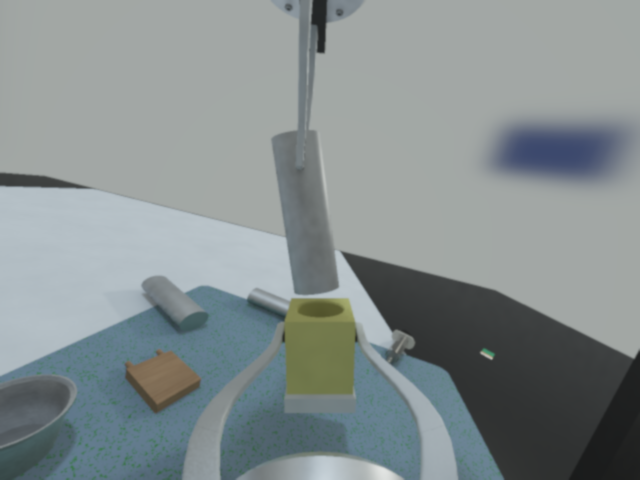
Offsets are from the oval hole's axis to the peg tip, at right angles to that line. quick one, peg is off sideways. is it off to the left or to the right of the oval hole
to the left
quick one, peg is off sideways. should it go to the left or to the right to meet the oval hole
to the right
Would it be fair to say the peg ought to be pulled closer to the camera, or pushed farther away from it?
pulled
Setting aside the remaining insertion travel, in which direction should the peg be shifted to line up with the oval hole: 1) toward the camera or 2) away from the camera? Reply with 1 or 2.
1
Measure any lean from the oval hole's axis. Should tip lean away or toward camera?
away
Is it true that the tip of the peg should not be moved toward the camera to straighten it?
Yes
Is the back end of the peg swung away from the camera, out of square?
Yes
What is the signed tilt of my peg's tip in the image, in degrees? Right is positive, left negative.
8°
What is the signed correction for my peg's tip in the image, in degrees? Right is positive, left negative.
-8°
